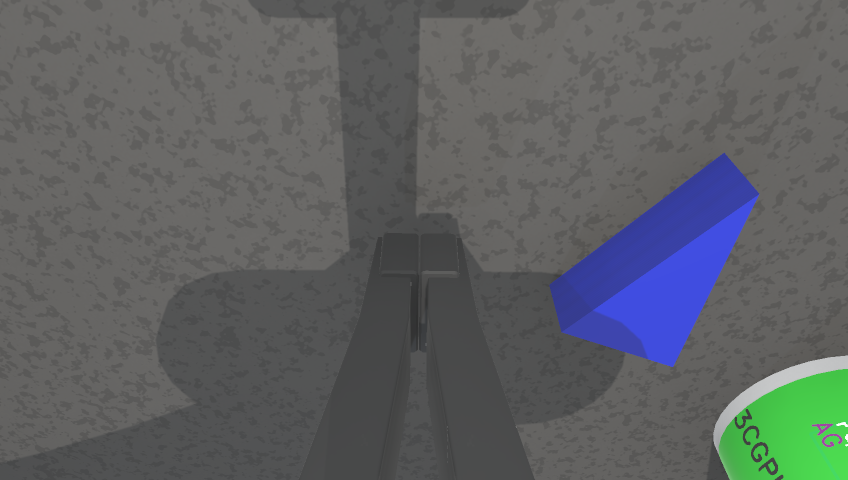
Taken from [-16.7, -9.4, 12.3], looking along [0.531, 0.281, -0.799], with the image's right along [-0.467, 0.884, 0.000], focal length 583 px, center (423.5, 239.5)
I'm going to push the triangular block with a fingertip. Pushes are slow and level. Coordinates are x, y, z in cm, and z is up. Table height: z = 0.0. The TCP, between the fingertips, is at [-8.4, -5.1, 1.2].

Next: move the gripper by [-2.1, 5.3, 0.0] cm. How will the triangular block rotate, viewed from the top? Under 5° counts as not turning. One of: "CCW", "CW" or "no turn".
CCW

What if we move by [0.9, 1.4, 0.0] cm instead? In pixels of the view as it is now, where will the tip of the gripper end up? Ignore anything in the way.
[449, 315]

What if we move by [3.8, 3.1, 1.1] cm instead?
[454, 430]

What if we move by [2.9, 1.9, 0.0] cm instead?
[431, 365]

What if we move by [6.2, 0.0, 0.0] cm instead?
[325, 410]
